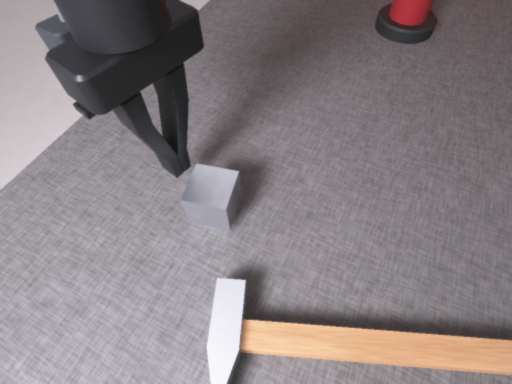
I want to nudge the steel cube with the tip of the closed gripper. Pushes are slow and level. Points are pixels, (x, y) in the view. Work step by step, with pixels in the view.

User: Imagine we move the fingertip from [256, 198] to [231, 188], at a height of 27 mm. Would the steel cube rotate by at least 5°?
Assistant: Center of mass: [213, 197]
Looking along the push, its line passes 15 mm right of the center of mass.
Pushing on the right turns it counterclockwise.
Answer: Yes
